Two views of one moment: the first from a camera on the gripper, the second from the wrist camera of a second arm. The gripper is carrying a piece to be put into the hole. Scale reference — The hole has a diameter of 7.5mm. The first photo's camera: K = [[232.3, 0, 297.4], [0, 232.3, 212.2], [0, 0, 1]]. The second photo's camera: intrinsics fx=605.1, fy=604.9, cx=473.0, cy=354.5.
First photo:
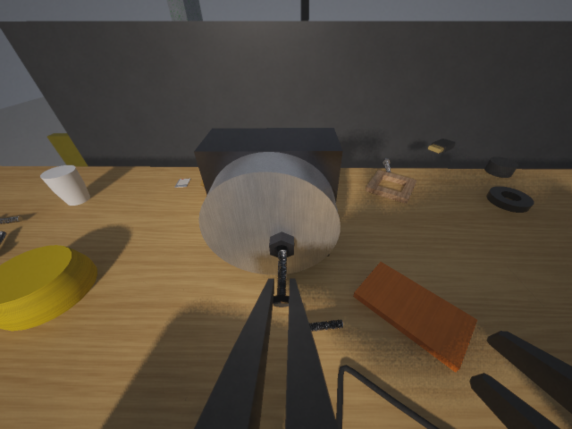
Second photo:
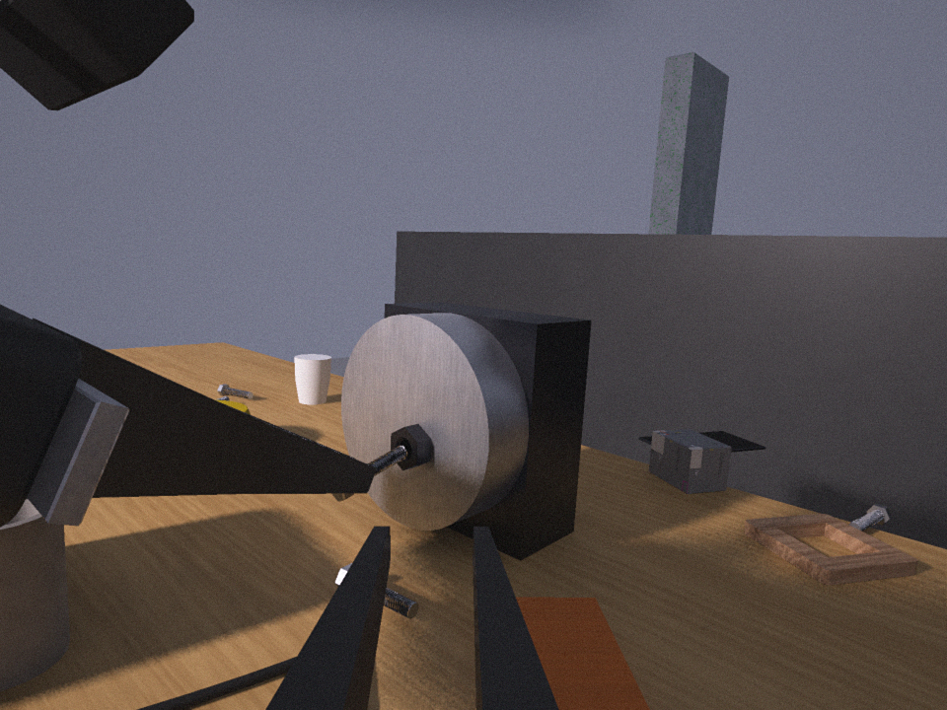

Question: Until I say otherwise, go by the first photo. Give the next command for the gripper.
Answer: Tilt the piece's back end 14 degrees towards the camera, pivoting on its tip. Shift the piece 1 mm left and 1 mm towards the camera. Then slide it straight in.
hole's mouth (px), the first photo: (281, 250)
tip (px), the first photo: (282, 251)
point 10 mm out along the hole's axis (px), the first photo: (281, 261)
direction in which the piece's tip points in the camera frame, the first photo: [-0.01, -0.80, 0.60]
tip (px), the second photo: (403, 451)
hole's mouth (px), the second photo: (403, 449)
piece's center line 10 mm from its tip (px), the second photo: (385, 461)
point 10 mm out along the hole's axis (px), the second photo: (385, 453)
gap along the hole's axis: 1 mm
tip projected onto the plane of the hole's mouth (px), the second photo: (404, 451)
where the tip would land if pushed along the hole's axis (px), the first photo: (282, 250)
